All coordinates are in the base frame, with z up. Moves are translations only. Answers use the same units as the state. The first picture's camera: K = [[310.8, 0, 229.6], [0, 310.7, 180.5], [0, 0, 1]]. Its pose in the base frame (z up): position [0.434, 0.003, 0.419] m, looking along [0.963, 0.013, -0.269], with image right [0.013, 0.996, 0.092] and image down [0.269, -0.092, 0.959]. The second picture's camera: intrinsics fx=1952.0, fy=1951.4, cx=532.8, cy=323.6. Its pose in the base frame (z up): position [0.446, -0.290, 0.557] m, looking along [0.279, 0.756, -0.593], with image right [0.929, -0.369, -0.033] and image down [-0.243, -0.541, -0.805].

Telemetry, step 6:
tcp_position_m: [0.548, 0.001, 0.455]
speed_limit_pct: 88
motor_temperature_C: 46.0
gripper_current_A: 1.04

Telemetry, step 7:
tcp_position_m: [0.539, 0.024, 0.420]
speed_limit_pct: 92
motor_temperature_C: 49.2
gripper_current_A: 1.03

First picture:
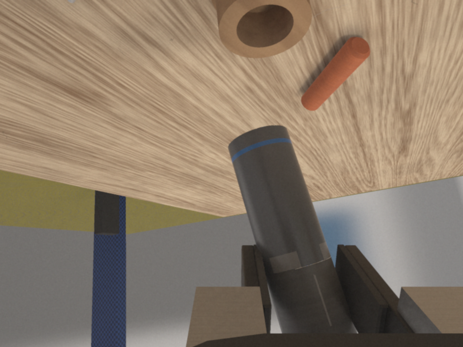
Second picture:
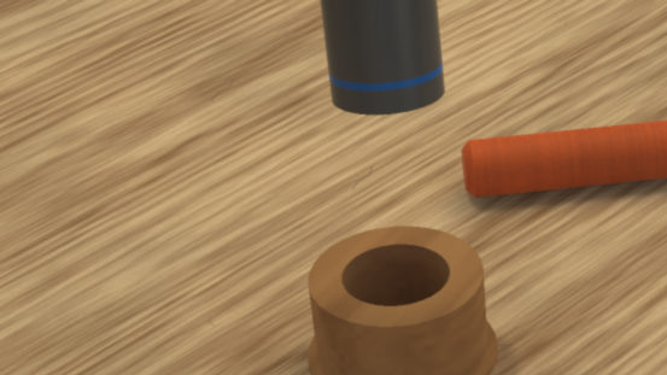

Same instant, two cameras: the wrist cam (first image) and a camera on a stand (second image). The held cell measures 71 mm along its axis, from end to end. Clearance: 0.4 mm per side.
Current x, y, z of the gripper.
[0.539, 0.024, 0.420]

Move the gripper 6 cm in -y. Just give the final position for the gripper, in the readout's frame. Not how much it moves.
[0.539, -0.036, 0.420]

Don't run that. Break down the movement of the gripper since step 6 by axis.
[-0.009, 0.023, -0.035]
